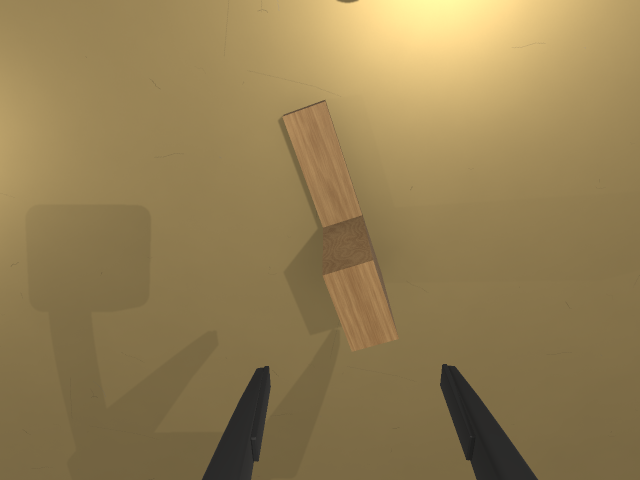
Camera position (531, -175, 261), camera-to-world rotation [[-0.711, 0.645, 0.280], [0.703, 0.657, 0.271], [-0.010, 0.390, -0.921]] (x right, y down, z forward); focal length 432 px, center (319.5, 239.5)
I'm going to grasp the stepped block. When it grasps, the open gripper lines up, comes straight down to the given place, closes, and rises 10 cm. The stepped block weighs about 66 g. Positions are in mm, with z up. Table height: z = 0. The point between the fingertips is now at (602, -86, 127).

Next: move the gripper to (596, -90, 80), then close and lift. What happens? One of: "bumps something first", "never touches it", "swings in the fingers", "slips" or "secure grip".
never touches it

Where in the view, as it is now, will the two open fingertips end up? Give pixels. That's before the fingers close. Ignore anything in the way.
(284, 298) and (422, 297)

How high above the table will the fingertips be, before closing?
80 mm

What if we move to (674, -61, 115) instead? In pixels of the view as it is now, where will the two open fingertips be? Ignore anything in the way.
(209, 471) and (347, 470)

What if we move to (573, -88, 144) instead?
(319, 359) and (519, 357)
